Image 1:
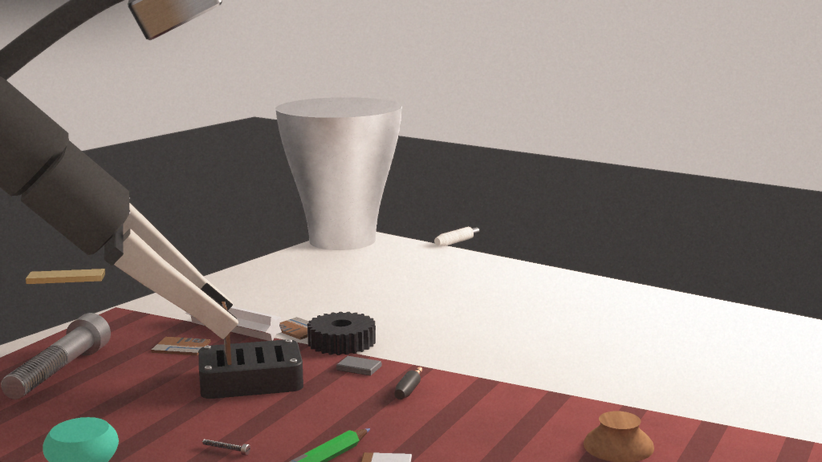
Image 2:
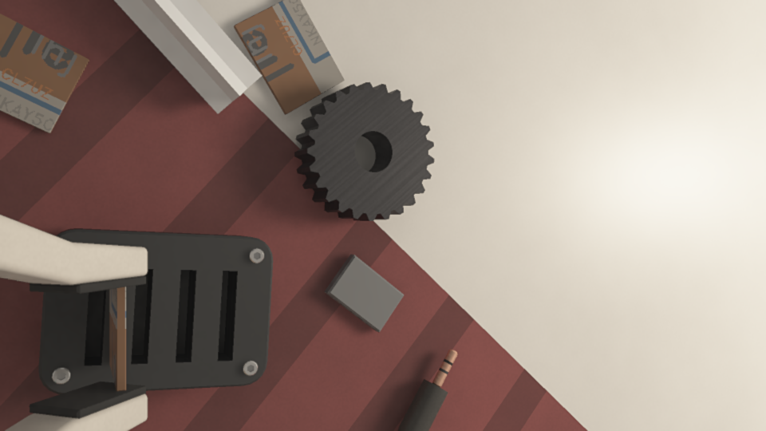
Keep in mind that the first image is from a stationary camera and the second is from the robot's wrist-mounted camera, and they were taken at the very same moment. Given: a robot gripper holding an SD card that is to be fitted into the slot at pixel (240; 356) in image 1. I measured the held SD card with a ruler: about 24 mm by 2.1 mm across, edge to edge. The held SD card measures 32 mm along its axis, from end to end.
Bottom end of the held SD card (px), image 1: (228, 357)
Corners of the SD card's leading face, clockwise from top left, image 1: (224, 350), (227, 350), (231, 364), (228, 365)
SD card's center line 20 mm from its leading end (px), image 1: (226, 326)
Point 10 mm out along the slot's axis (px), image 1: (239, 341)
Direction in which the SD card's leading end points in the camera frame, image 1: [0.01, 0.96, 0.27]
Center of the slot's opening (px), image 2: (142, 316)
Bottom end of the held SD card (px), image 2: (113, 319)
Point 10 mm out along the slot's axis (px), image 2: (145, 321)
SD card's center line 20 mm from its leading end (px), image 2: (118, 330)
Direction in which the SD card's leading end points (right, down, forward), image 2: [-0.42, 0.00, 0.91]
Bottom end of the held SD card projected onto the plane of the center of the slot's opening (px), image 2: (113, 318)
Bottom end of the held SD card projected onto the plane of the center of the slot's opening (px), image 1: (228, 357)
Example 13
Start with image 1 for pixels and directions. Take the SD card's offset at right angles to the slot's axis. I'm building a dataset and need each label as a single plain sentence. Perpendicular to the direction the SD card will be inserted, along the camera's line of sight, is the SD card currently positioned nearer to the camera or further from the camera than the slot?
It is positioned nearer to the camera.
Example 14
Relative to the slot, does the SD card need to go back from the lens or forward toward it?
Back from the lens, 0.8 mm.
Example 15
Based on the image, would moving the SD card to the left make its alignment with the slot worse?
Yes
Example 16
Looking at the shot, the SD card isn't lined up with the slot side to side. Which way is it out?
Left
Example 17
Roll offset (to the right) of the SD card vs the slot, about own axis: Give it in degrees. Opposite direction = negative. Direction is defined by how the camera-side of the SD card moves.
3
